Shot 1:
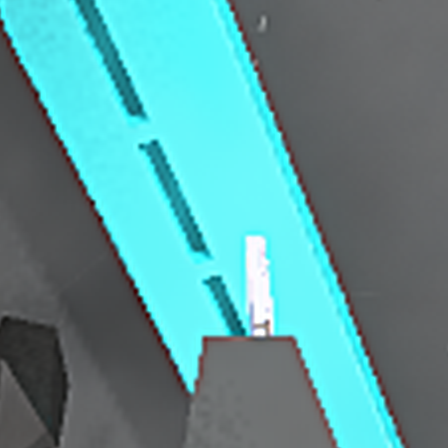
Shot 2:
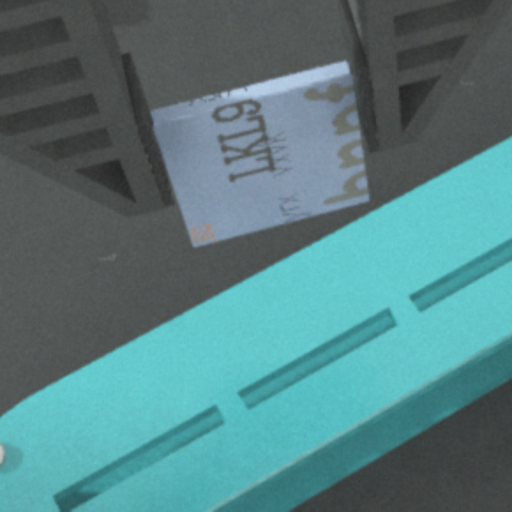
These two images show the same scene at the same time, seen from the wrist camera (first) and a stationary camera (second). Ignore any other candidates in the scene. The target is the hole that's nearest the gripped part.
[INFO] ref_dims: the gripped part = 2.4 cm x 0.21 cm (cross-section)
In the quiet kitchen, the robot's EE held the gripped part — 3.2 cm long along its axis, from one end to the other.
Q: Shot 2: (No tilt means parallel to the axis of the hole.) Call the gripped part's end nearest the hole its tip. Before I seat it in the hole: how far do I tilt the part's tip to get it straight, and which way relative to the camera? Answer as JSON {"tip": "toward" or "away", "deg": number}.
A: {"tip": "toward", "deg": 3.6}

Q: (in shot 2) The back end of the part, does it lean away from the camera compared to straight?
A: No

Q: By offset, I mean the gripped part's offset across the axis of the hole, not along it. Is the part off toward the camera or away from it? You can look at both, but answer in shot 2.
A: away

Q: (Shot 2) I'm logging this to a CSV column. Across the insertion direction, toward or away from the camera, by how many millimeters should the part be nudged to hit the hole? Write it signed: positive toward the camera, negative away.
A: 9

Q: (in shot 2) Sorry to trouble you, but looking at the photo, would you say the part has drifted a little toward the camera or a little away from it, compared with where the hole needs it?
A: away

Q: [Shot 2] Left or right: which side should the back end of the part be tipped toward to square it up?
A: Right

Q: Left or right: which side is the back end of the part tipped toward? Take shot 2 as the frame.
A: Left

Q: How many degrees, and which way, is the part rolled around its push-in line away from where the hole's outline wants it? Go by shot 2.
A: 17.6° clockwise.

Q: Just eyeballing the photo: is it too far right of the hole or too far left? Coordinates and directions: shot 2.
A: It's too far left.

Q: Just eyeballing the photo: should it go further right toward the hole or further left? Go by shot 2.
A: It should go further right.

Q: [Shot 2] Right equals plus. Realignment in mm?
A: 4 mm
